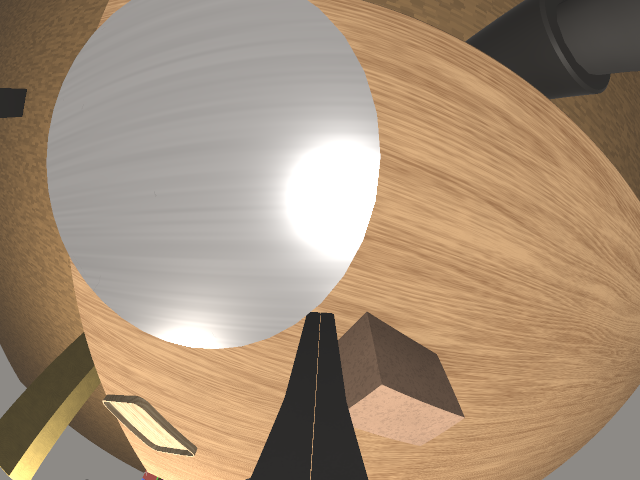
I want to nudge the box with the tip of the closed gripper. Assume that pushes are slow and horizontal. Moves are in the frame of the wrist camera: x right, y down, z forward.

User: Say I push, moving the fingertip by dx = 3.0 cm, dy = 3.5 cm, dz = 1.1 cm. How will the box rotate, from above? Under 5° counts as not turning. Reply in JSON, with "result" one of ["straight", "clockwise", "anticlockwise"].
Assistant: {"result": "straight"}
